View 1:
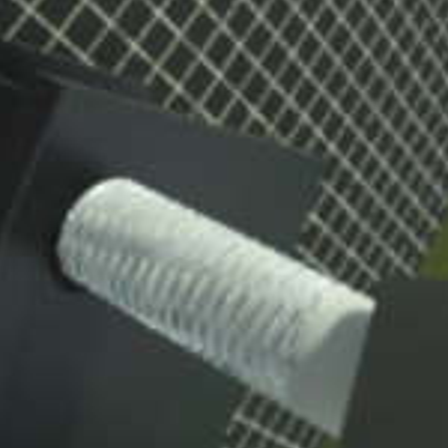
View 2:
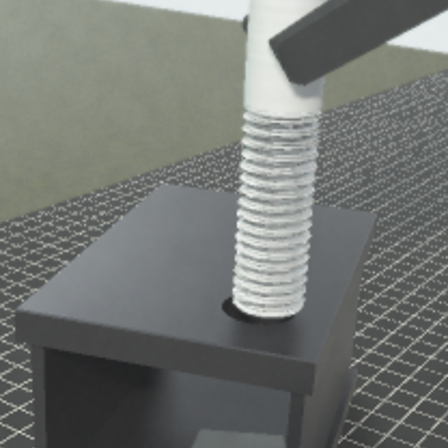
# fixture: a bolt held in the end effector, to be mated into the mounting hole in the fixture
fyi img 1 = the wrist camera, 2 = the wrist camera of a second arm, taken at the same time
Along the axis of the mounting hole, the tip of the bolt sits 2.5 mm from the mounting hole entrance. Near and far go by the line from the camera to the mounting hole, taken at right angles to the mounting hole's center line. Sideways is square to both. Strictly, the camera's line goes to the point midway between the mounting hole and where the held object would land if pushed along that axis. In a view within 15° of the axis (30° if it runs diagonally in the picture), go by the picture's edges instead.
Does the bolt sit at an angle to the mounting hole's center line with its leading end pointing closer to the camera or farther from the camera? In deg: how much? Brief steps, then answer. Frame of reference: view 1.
If it were straight, the bolt would be seen about 46° from end-on
It's seen about 46° from end-on
Its tail end leans 46 - 46 = 0°
Answer: 0°
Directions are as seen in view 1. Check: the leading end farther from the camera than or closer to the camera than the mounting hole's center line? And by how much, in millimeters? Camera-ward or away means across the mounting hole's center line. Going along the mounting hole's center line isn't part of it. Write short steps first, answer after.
View 1: leading end at (102, 229), mounting hole at (97, 239)
View 2: leading end at (268, 303), mounting hole at (259, 308)
Let g be the gap along the axis, d the offset away from view 1's camera, and s the offset downward in view 1
s ≈ -1.5 mm
In view 1 it looks -0.2 mm out along the axis: 0.72 g + 0.7 d = -0.2
In view 2 it looks 1.9 mm across the axis (right is positive): -0.89 d + 0.45 s = 1.9
Solving: g = 2.5 mm, d = -2.9 mm
Answer: Closer, 2.9 mm
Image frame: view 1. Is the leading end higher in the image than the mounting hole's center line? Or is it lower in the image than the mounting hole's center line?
Higher
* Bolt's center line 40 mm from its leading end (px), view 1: (307, 340)
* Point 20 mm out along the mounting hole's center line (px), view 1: (188, 291)
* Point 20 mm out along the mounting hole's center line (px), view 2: (265, 223)
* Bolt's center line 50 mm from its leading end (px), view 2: (284, 73)
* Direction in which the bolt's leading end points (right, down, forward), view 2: [-0.05, 0.90, 0.43]
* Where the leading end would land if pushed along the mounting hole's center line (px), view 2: (267, 314)
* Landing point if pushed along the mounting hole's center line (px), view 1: (91, 223)
